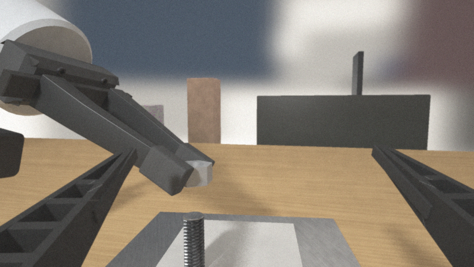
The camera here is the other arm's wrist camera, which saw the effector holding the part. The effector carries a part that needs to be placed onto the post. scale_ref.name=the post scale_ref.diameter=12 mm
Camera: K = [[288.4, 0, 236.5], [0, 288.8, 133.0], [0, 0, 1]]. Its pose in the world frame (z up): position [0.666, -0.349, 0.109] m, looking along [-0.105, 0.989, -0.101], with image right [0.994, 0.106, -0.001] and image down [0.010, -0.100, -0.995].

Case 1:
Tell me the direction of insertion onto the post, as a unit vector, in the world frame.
[0.00, 0.00, -1.00]
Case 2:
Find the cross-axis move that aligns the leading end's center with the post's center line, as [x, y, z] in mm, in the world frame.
[0.0, 0.0, 0.0]
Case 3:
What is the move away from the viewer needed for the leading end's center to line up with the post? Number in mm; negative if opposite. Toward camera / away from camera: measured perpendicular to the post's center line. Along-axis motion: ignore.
0.0
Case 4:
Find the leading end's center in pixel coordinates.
(193, 182)
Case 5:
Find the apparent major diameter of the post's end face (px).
21 px
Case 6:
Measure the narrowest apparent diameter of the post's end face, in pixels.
8 px
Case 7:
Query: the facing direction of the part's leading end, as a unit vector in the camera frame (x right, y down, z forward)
[0.00, 0.99, 0.10]
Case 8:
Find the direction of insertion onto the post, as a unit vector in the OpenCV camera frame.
[0.00, 0.99, 0.10]
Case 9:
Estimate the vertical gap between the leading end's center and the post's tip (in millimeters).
18.8 mm
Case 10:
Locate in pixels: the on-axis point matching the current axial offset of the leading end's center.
(193, 182)
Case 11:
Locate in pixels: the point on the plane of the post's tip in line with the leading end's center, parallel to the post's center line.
(193, 215)
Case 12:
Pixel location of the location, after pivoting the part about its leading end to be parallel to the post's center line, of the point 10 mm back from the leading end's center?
(192, 164)
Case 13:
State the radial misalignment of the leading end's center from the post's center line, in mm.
0.0 mm
